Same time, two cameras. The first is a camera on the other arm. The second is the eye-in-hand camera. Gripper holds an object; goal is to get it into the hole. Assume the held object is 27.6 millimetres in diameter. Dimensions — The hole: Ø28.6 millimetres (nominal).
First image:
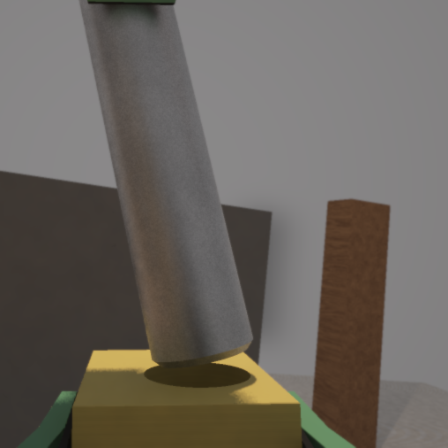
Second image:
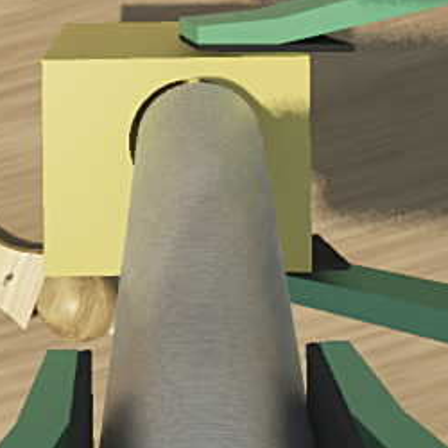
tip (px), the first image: x=203, y=356
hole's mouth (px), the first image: x=196, y=373
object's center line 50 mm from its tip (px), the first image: x=164, y=175
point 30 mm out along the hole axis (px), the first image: x=194, y=260
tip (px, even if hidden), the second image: x=199, y=137
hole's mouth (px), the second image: x=191, y=141
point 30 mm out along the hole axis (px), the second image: x=200, y=173
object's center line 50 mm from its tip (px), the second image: x=202, y=252
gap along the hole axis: 4.8 mm
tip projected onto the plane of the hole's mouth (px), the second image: x=198, y=133
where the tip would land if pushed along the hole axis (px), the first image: x=204, y=374

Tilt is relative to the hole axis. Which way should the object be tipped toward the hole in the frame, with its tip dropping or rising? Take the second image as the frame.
dropping

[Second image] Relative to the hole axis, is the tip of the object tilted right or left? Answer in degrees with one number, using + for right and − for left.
3.3

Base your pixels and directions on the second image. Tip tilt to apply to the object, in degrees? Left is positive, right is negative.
+3.3°

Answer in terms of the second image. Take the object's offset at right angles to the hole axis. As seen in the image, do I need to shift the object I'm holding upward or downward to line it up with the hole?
downward
